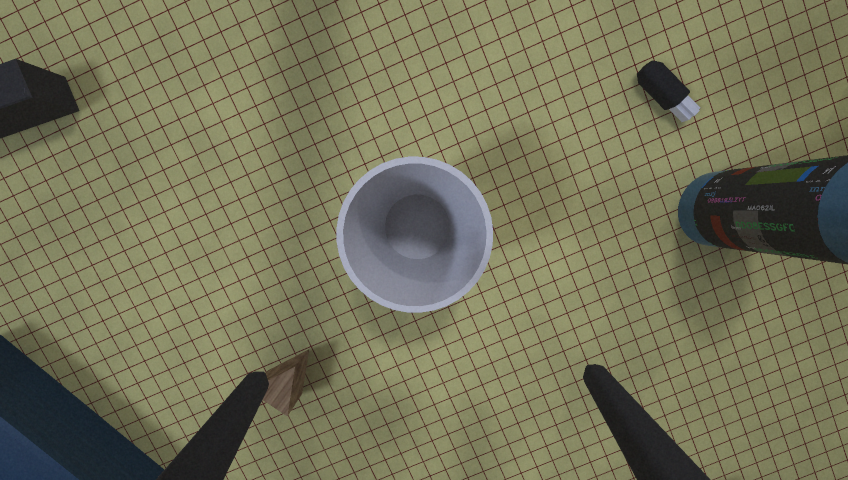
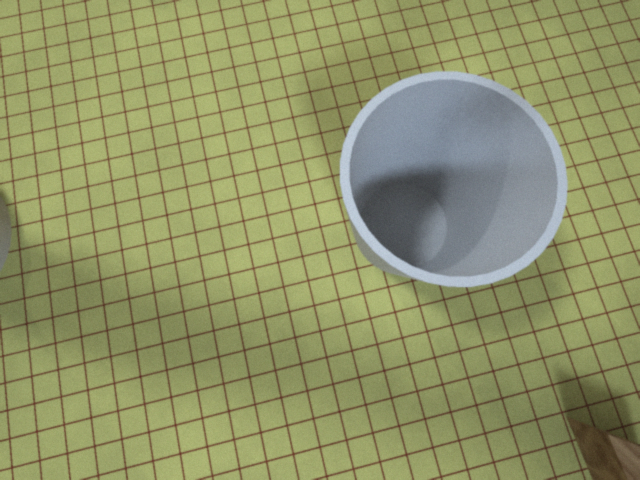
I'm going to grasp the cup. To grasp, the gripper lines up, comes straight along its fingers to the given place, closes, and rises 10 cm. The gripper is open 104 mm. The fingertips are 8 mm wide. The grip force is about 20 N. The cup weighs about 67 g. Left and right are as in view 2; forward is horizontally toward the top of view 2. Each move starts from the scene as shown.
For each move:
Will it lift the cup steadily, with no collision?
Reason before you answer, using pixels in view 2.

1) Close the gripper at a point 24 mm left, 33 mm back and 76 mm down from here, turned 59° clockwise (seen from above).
Open fingertips: (364, 325) and (617, 217)
Their height above the table: 79 mm
Way in: clear.
The fingers overlap it by 8 mm from their tips.
They meet a corner or a slope.
That's too steep for friction to hold.
Answer: No

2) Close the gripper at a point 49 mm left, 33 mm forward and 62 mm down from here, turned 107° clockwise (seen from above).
Open fingertips: (299, 31) and (565, 140)
Their height above the table: 93 mm
Way in: clear.
Between the pads: nothing. They close 5 mm short of it.
Answer: No

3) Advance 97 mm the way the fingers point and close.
Open fingertips: (439, 308) and (459, 77)
Their height above the table: 64 mm
Way in: clear.
The fingers overlap it by 26 mm from their tips.
Width at the pads: 77 mm
Once gripped, the pads press on it about 20° from head-on.
Weight: about 67 g
Center of mass: (419, 207)
The pads can hold that.
Answer: Yes

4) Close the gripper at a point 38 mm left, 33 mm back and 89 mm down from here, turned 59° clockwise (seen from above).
Open fingertips: (327, 324) and (560, 225)
Their height above the table: 66 mm
Way in: clear.
The fingers overlap it by 22 mm from their tips.
They meet a corner or a slope.
That's too steep for friction to hold.
Answer: No

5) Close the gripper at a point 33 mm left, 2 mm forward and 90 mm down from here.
Open fingertips: (440, 315) and (460, 80)
Their height above the table: 65 mm
Way in: clear.
The fingers overlap it by 24 mm from their tips.
Width at the pads: 78 mm
Once gripped, the pads press on it about 5° from head-on.
Weight: about 67 g
Center of mass: (419, 207)
The pads can hold that.
Answer: Yes

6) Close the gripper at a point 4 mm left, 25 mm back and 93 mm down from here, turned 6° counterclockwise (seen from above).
Open fingertips: (530, 386) and (516, 138)
Their height above the table: 62 mm
Way in: clear.
The fingers overlap it by 20 mm from their tips.
They only catch its edge, so the first finger pushes it aside.
Answer: No
